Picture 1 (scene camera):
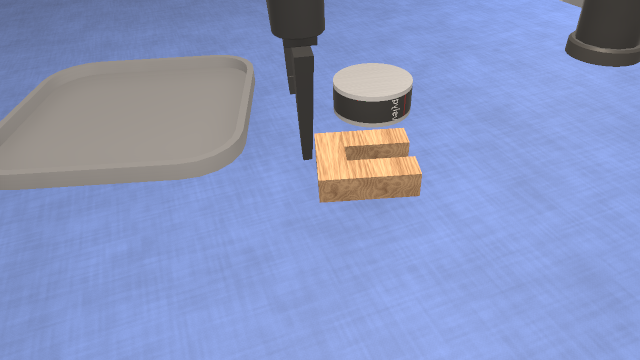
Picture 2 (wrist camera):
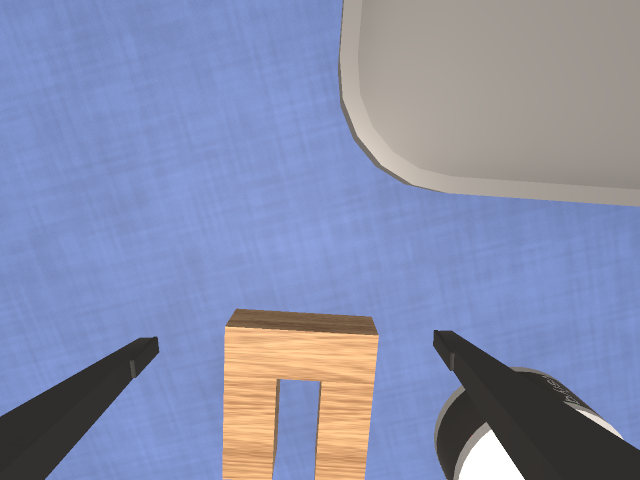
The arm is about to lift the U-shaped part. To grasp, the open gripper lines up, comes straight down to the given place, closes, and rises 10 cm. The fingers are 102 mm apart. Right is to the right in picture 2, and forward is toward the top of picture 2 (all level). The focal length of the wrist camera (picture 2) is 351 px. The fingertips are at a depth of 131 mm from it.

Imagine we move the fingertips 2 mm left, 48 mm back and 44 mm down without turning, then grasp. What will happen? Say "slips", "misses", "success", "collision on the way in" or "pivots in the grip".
success

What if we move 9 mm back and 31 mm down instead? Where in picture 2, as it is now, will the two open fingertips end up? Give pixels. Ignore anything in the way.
(190, 329) and (410, 324)

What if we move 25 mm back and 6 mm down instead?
(170, 396) and (425, 390)

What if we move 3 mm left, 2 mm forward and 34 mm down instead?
(185, 305) and (404, 300)

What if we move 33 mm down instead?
(190, 310) and (410, 305)
